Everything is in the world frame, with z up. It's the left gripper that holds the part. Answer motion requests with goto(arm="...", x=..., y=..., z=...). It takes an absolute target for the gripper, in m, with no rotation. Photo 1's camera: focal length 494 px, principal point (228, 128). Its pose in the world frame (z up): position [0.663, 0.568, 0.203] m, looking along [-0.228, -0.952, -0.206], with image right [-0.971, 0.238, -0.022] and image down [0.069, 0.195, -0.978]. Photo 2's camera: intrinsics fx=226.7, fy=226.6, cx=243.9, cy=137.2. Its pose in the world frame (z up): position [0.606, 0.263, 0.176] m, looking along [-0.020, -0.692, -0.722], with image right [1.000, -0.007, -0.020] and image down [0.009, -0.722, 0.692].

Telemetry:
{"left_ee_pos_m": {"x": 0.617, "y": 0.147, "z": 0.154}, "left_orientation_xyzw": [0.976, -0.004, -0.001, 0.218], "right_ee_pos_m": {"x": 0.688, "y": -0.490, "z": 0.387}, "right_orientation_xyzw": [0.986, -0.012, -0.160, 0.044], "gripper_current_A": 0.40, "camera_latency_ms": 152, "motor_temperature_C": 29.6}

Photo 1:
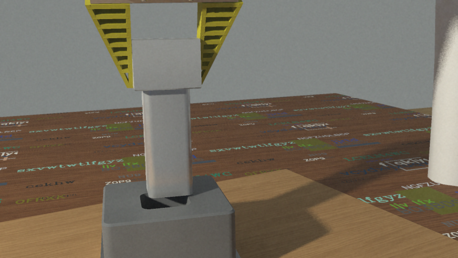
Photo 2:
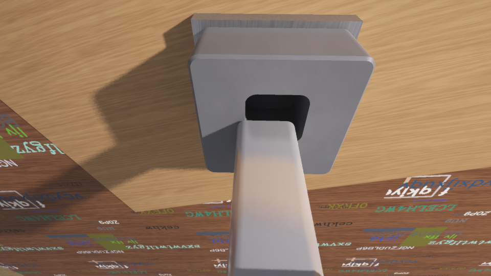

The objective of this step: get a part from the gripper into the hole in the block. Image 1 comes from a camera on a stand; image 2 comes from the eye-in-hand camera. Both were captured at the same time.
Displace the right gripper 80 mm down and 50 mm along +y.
goto(arm="right", x=0.688, y=-0.440, z=0.307)
